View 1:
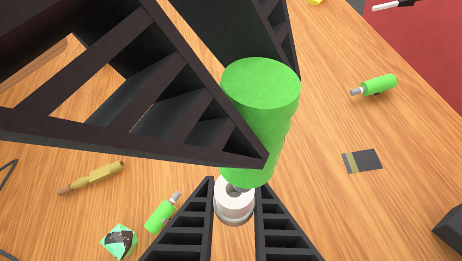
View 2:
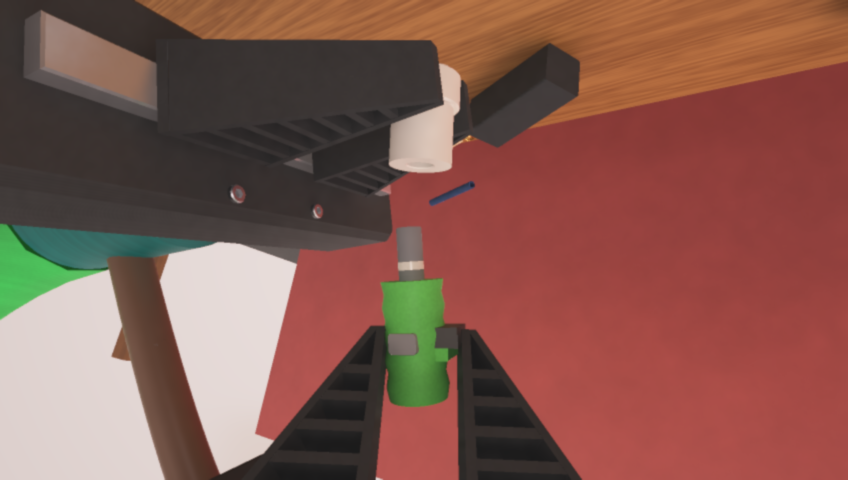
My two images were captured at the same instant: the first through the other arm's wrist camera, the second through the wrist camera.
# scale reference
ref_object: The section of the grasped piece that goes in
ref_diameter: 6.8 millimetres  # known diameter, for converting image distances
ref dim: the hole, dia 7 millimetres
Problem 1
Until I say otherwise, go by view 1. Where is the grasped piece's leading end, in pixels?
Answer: (242, 183)

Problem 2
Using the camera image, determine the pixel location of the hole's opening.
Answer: (234, 188)

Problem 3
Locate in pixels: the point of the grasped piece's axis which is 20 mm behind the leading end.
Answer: (248, 150)

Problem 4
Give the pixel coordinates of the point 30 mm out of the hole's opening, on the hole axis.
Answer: (235, 153)

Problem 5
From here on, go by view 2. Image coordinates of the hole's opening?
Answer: (420, 165)

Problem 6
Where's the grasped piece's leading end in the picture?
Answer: (408, 227)

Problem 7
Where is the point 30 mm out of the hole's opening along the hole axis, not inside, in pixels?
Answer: (415, 281)

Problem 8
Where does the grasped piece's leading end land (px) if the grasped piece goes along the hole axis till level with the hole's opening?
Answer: (411, 168)

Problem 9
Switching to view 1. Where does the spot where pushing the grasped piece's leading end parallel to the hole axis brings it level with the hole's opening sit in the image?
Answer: (241, 198)

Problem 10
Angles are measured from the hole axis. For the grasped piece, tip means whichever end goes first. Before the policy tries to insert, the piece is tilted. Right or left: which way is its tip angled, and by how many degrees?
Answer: Left, 2 degrees

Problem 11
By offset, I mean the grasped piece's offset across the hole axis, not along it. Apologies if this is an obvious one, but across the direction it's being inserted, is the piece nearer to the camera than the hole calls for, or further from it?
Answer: nearer

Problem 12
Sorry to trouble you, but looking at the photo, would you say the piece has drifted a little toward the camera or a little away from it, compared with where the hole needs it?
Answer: toward

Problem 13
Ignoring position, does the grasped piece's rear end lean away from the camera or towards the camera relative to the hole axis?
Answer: Away

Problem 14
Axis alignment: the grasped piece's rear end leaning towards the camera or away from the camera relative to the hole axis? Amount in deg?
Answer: 5° away

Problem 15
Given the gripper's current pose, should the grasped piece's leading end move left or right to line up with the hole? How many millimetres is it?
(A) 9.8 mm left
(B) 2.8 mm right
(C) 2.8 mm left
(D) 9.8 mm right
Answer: C
